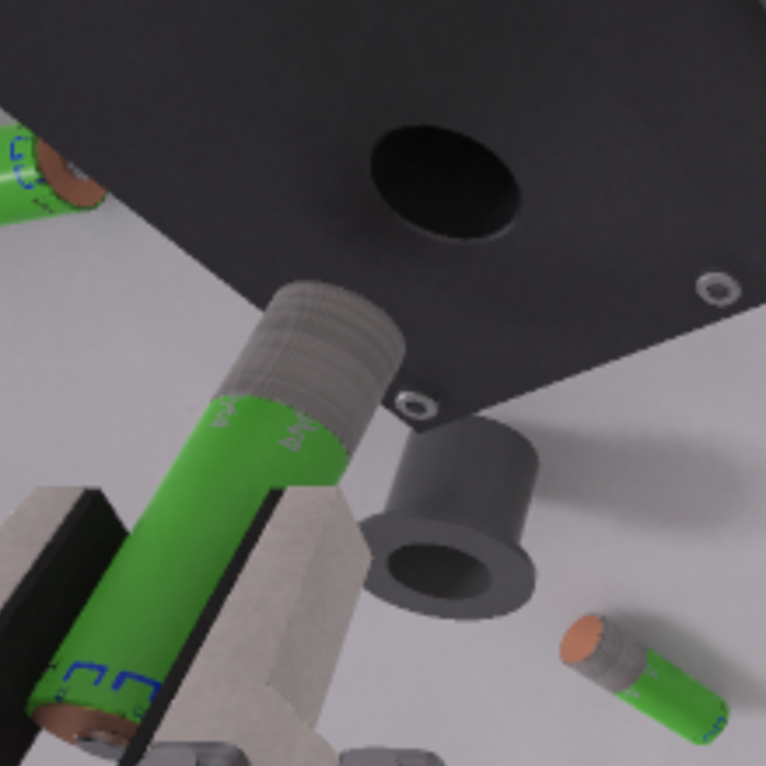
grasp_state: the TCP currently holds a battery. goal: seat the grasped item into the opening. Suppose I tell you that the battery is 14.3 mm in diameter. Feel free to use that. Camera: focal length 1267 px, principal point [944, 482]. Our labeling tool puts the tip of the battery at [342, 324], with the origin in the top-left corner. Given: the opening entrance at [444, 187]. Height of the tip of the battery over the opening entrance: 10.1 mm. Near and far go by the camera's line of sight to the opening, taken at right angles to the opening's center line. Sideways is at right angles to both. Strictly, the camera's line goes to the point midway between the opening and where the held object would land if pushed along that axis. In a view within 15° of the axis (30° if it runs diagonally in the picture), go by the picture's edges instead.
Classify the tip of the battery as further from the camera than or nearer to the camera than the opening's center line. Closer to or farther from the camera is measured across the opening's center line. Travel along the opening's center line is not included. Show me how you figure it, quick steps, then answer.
Tip at [342, 324], opening at [444, 187]
Gap along the axis ≈ 10.1 mm
Pushed straight in, it lands at [367, 261]
Its miss has a component of 97.8 px further from the camera
Scale that way ≈ 6.17 px/mm
Offset = 97.8 / 6.17 = 15.9 mm
Answer: Further
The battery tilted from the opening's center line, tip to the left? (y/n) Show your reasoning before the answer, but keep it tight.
Tip at [342, 324]
50 mm back along its center line: [111, 738]
If it were straight, that would be at [176, 734]
The difference has a component of 62.3 px to the left
At about 12.92 px/mm, that's 62.3 / 12.92 = 4.8 mm
Its back end leans asin(4.8 / 50) = 6° that way, so its tip points to the right
Answer: No
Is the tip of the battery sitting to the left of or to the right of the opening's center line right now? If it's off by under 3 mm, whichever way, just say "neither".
Left
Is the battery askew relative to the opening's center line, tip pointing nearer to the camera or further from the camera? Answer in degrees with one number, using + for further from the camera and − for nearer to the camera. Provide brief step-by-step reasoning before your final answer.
If it were straight, the battery would be seen about 51° from end-on
It's seen about 57° from end-on
Its back end leans 57 - 51 = 6° further from the camera, so its tip points nearer to the camera
Answer: -6
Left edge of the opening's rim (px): [370, 156]
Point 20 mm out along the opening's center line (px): [396, 317]
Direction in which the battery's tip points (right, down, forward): [0.14, -0.81, 0.57]
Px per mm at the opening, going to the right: 10.0
